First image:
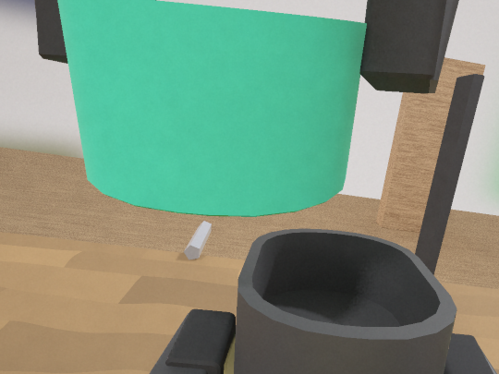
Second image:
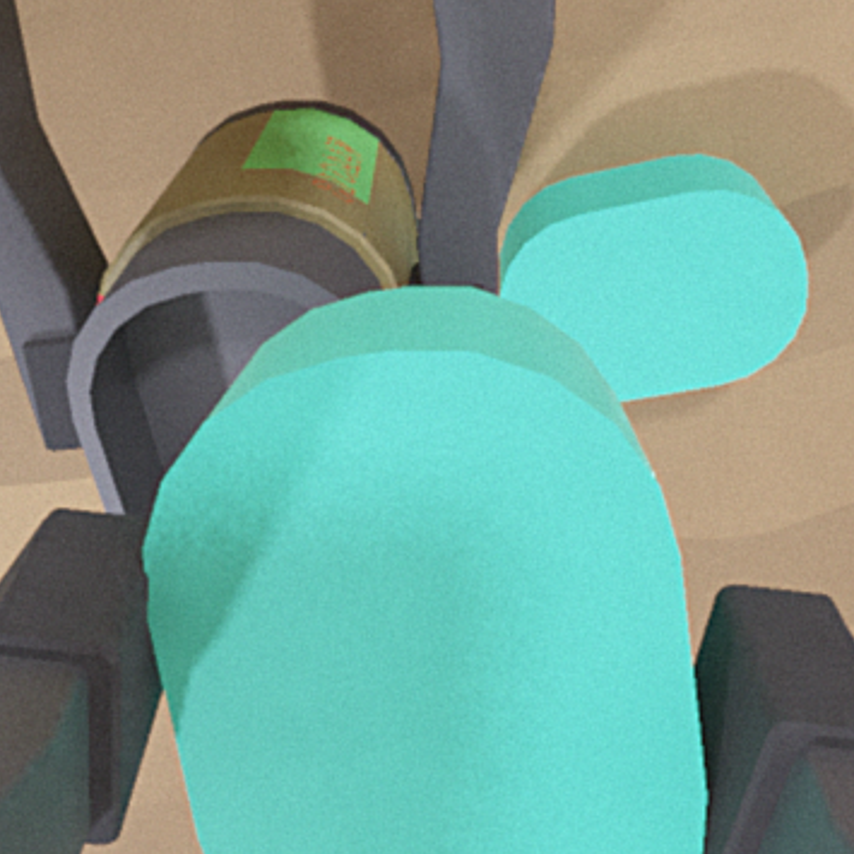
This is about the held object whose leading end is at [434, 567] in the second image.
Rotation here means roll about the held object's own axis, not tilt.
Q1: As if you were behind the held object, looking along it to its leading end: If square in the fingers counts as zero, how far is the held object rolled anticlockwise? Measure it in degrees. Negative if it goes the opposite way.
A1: +15.8
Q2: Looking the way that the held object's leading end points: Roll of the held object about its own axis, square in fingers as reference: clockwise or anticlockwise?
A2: Anticlockwise
